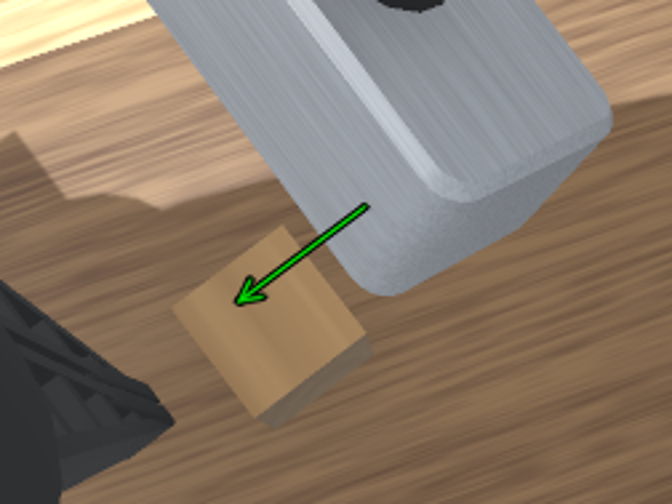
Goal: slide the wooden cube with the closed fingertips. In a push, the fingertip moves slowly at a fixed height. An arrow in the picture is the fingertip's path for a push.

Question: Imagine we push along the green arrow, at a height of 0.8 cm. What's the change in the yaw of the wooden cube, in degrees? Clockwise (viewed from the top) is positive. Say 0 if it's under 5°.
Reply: -33
